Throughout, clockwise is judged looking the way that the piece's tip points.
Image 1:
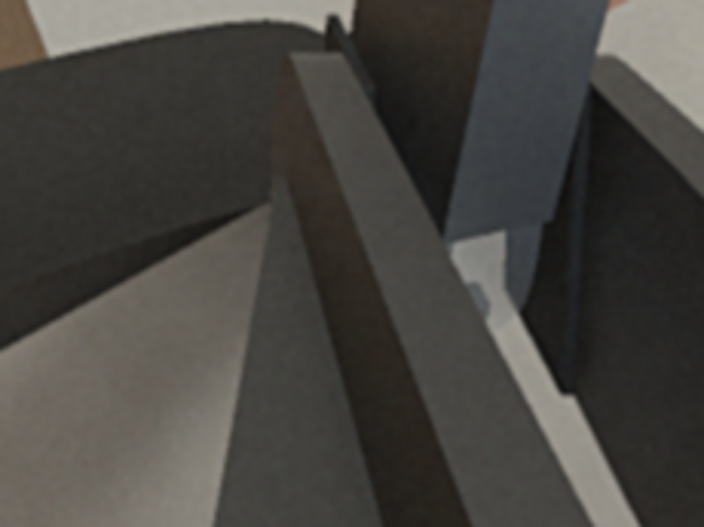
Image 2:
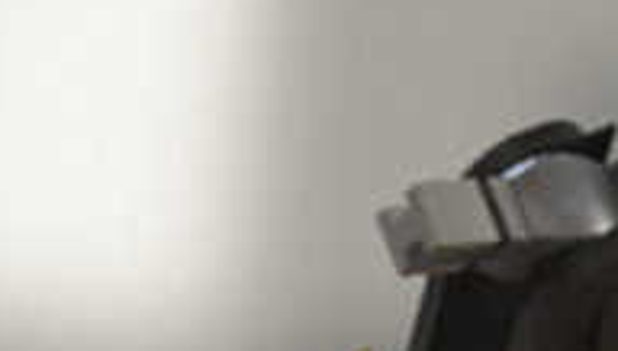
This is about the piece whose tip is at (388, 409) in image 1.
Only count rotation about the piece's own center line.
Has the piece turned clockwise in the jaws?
no
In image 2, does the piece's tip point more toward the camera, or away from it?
toward
